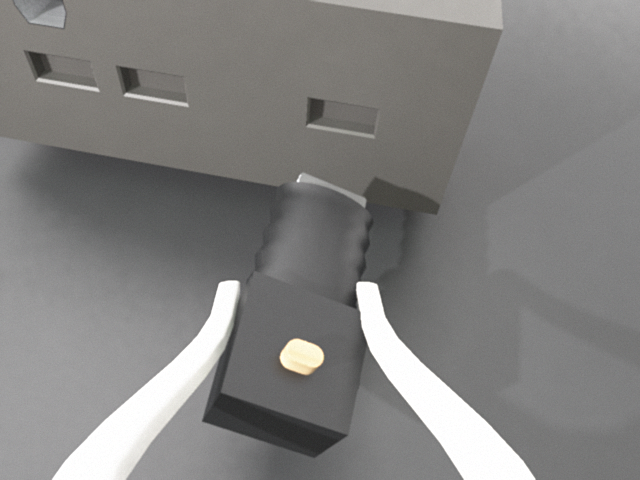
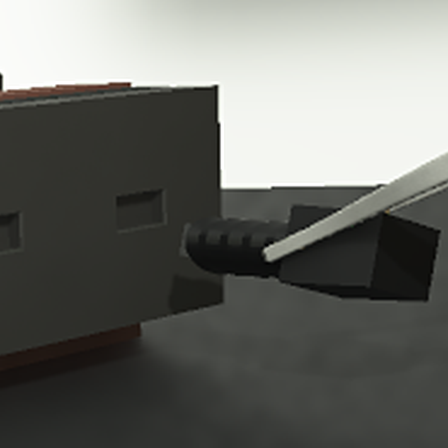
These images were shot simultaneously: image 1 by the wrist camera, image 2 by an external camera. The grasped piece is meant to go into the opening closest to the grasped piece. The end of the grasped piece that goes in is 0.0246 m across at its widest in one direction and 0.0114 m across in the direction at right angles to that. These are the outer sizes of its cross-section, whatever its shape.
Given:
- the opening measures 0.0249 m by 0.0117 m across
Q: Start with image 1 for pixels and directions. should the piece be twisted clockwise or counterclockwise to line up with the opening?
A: counterclockwise
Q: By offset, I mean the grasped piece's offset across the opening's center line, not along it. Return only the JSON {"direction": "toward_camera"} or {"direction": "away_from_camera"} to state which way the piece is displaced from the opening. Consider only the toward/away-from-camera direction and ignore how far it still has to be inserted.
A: {"direction": "away_from_camera"}
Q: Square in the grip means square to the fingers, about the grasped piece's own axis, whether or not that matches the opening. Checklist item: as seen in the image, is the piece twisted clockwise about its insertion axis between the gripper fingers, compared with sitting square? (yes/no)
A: Yes
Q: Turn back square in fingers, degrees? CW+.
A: -19°
